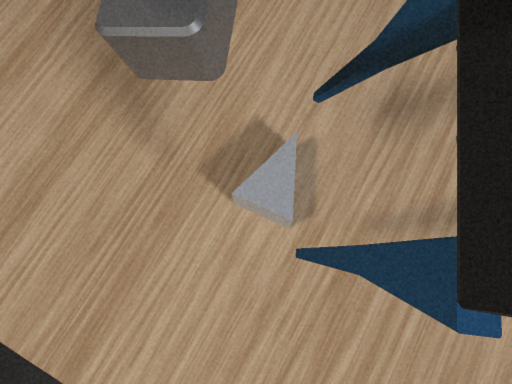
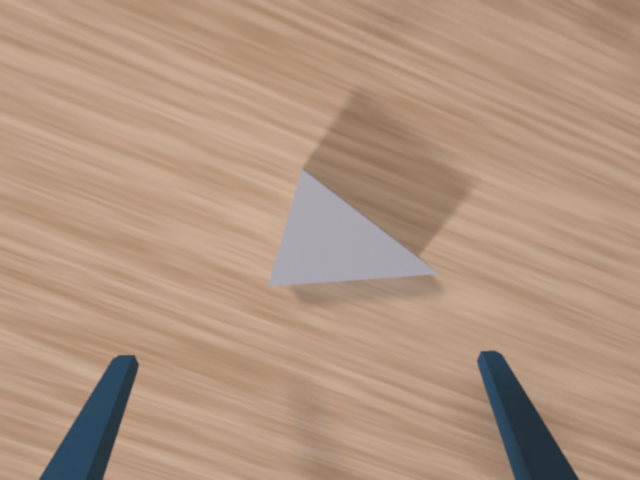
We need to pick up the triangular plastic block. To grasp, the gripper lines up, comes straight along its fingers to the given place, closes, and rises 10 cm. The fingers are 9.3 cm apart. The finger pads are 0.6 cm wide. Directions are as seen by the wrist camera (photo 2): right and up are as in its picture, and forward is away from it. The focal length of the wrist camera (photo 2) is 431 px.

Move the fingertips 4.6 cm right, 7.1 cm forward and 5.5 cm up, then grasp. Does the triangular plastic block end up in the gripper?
No

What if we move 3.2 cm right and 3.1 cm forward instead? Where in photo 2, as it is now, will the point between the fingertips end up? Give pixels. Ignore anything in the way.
(404, 333)

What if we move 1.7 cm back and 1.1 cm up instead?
(307, 329)
